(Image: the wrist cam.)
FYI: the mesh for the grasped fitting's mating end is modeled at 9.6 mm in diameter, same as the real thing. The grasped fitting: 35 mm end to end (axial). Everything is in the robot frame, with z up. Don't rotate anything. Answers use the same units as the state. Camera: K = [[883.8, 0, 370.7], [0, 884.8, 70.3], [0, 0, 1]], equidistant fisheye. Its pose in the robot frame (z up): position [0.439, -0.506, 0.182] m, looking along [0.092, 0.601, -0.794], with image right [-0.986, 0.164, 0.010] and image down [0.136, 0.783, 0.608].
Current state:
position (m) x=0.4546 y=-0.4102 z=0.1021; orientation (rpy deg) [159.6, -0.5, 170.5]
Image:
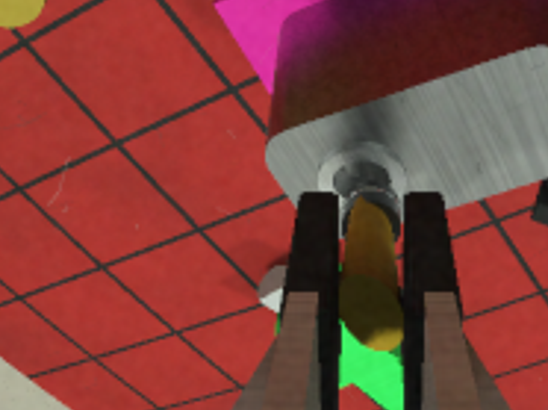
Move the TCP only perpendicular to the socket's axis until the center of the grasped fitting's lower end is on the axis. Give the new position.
x=0.4561 y=-0.4105 z=0.1021
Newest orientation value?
[159.6, -0.5, 170.5]
